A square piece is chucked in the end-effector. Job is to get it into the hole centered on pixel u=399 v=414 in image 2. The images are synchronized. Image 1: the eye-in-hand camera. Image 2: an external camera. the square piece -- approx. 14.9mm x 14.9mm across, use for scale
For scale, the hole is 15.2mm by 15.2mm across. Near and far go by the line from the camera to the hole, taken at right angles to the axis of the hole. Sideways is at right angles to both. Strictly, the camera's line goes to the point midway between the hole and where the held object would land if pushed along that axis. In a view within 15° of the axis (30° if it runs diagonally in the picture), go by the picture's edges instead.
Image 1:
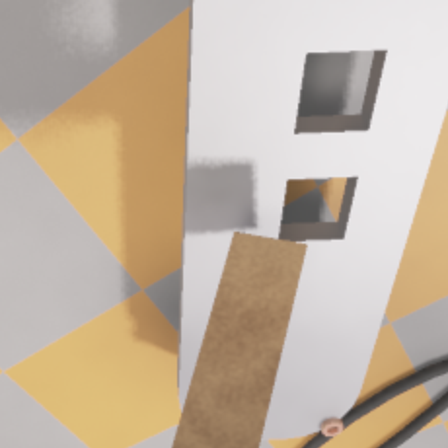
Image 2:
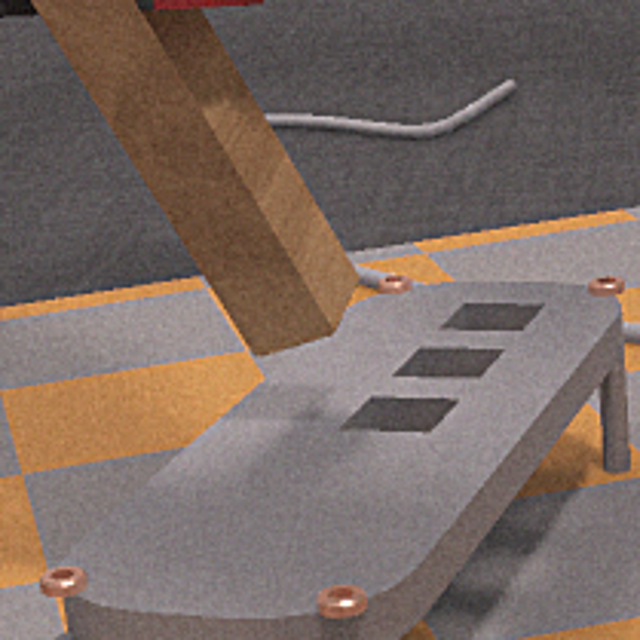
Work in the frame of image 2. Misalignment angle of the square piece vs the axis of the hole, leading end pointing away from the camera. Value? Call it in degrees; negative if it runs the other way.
10

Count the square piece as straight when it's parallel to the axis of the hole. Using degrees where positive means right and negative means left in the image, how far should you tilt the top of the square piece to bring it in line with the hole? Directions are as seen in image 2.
23°

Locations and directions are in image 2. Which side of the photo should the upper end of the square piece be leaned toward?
The right.

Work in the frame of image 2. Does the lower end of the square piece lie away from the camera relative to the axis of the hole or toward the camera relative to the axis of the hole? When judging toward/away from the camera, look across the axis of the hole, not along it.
away

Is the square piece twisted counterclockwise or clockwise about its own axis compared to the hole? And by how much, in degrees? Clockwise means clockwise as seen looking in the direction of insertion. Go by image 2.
0 degrees

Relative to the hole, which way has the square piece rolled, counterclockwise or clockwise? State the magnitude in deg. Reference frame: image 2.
0 degrees

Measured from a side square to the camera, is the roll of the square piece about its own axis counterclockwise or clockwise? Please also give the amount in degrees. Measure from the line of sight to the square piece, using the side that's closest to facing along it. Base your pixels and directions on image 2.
32 degrees clockwise
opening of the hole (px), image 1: [316, 210]
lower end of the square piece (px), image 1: [267, 258]
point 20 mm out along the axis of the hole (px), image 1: [334, 263]
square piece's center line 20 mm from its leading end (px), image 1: [246, 337]
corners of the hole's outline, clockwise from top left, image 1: [287, 179], [358, 176], [344, 239], [277, 242]
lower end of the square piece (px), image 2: [310, 321]
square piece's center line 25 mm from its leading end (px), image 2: [231, 192]
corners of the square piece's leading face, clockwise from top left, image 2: [287, 308], [356, 287], [334, 334], [263, 356]
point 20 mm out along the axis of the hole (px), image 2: [388, 292]
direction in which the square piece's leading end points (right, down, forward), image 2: [0.49, 0.76, 0.43]
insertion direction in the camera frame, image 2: [0.11, 0.93, 0.34]
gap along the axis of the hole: 15.5 mm
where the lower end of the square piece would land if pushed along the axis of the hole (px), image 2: [320, 414]
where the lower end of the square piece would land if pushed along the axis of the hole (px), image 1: [257, 218]

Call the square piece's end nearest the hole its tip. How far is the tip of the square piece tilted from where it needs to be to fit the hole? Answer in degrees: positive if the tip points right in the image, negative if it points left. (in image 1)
+23°

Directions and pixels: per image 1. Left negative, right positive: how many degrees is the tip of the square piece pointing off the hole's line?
23°
